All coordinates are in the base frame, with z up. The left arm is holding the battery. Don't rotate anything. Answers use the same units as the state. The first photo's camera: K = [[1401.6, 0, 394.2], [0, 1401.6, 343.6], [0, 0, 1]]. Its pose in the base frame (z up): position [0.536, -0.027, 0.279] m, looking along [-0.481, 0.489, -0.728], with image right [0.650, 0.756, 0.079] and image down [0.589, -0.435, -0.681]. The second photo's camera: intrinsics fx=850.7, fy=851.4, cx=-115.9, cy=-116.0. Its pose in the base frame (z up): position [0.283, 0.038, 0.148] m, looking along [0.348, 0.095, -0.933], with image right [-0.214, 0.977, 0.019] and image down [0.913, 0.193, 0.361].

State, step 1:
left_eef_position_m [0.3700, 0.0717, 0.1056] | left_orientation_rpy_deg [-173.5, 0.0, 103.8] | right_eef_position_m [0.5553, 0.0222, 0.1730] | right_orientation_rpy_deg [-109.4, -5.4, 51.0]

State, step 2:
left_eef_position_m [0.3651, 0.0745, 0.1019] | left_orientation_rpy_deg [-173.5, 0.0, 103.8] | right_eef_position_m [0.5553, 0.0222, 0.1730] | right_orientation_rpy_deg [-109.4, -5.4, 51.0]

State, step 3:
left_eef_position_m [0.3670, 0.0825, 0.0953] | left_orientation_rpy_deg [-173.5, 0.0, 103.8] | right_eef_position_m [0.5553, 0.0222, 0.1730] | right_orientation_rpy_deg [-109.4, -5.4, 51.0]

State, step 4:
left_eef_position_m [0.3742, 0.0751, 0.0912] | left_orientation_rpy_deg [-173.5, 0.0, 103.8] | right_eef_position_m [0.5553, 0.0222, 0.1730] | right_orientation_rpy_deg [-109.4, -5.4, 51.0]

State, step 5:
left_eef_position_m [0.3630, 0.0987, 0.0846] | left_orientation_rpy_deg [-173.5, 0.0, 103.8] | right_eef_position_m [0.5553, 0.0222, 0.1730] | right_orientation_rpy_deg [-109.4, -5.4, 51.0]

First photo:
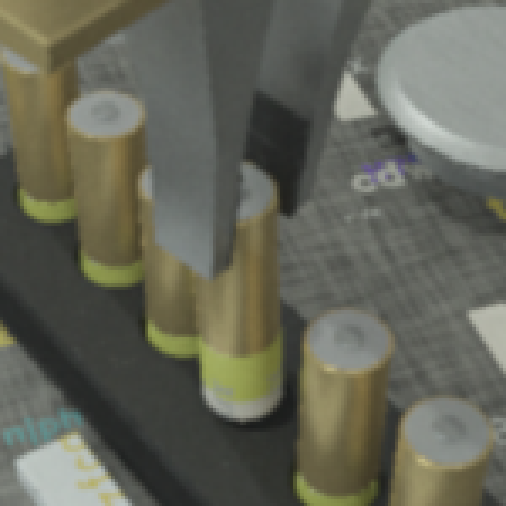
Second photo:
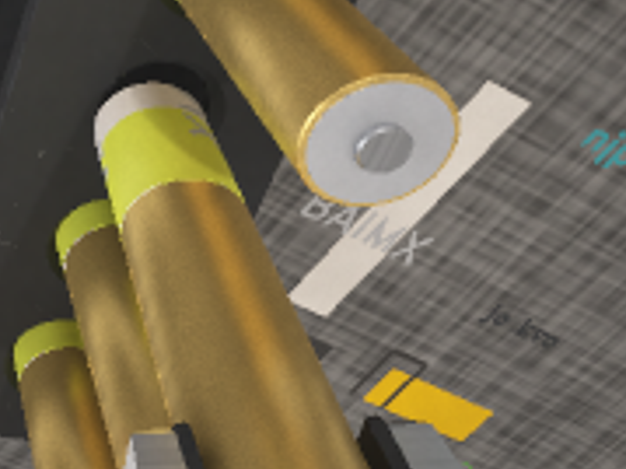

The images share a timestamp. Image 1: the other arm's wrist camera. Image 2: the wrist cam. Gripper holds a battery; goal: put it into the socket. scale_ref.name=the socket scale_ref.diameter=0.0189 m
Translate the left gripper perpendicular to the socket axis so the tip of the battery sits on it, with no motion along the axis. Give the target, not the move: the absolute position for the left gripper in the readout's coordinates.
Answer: [0.3634, 0.1027, 0.0846]
